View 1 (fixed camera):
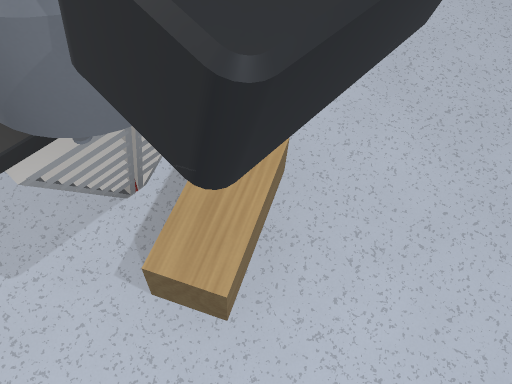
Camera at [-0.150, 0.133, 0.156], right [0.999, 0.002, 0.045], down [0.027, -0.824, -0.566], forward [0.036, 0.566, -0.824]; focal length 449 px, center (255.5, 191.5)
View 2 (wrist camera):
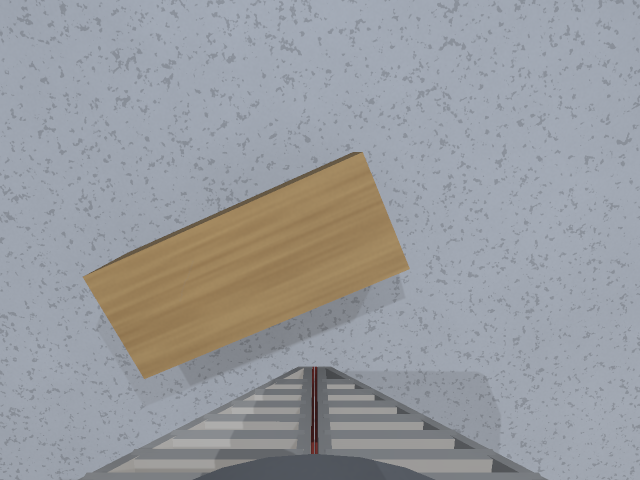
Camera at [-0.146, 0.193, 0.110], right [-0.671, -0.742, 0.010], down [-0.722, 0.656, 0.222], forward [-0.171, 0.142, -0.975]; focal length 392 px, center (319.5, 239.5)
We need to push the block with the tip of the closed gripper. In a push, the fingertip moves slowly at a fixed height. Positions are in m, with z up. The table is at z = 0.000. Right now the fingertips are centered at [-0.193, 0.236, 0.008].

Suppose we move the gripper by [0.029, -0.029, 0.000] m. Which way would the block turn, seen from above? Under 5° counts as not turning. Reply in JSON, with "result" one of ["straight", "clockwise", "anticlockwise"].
{"result": "anticlockwise"}
